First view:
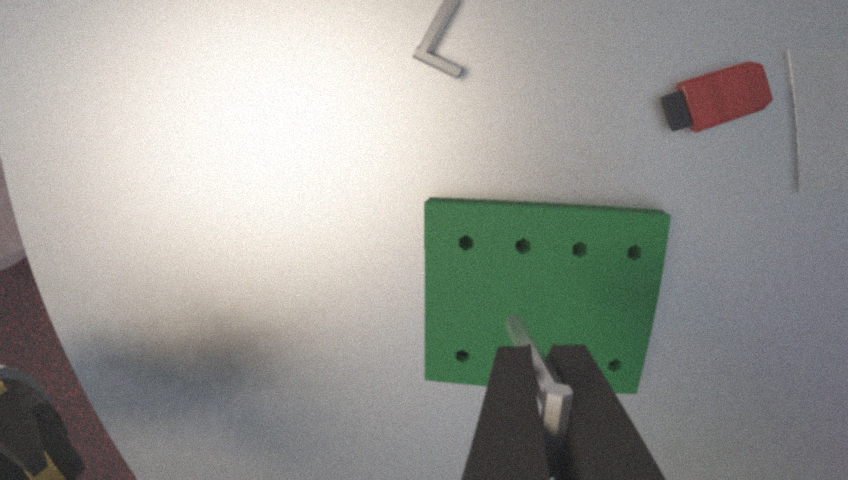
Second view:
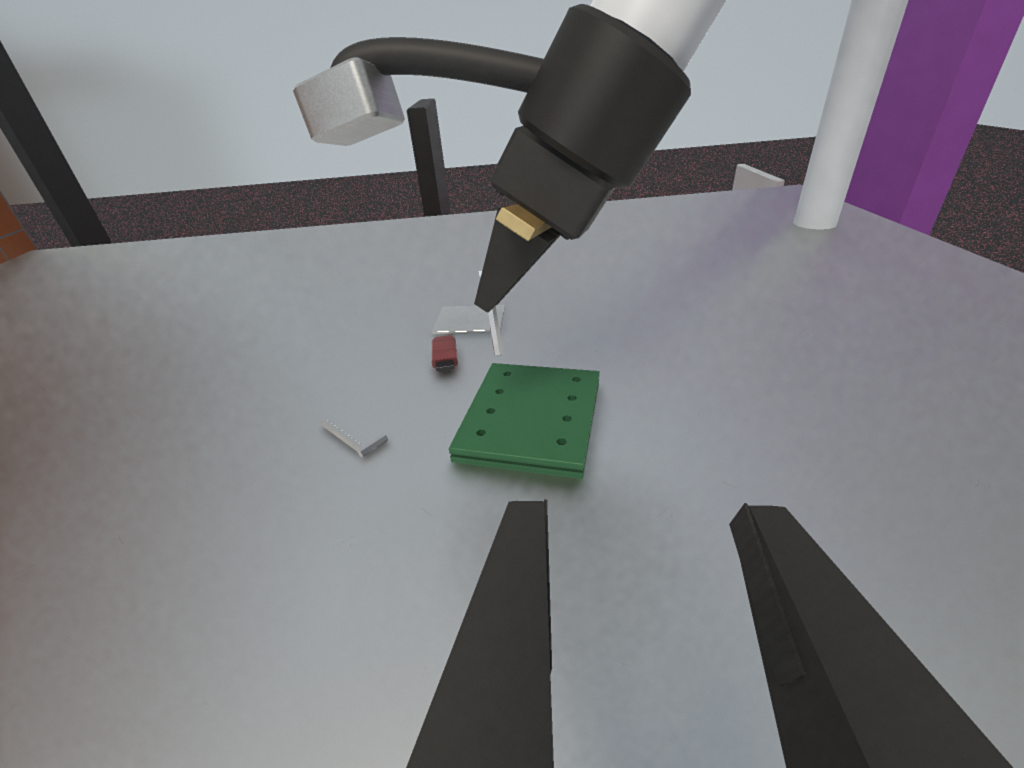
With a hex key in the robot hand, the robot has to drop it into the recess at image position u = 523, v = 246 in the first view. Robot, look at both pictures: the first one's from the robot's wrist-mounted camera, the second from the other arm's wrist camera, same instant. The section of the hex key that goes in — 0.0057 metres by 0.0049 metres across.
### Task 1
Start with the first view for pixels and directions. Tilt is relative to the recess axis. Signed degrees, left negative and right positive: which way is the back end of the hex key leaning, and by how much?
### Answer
+11°
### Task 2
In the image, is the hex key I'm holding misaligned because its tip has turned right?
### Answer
No
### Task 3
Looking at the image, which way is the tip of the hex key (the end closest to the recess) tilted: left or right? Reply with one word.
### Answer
left
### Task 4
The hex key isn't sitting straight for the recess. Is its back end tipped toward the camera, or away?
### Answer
Toward
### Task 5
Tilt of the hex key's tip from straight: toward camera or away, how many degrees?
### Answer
Away, 7°
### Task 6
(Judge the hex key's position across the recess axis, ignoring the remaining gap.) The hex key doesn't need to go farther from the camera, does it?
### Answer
No, it doesn't.
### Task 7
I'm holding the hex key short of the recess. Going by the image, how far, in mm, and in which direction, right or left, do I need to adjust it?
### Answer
2.5 mm, right
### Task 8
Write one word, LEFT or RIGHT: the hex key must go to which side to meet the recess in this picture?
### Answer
RIGHT
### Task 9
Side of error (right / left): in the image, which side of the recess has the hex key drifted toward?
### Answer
Left
